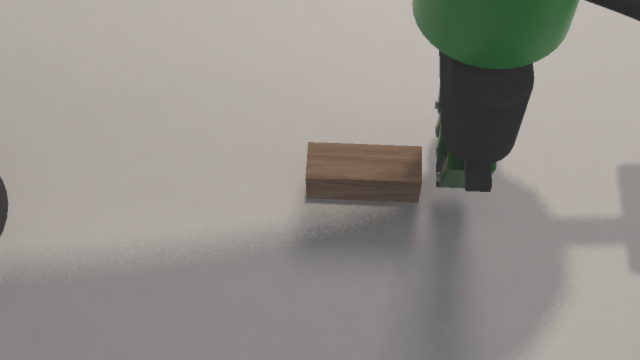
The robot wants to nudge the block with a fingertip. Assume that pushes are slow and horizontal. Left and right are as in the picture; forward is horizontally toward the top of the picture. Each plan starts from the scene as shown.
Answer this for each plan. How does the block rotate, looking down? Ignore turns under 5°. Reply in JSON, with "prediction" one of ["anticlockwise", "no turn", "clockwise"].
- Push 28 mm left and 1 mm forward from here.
{"prediction": "no turn"}
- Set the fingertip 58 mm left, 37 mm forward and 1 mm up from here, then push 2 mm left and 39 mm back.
{"prediction": "anticlockwise"}
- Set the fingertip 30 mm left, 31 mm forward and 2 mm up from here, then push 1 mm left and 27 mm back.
{"prediction": "clockwise"}
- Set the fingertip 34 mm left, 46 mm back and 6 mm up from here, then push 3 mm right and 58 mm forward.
{"prediction": "anticlockwise"}
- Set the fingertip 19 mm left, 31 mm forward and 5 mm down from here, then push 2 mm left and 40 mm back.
{"prediction": "clockwise"}
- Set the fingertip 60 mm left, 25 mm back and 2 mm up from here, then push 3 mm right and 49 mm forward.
{"prediction": "clockwise"}
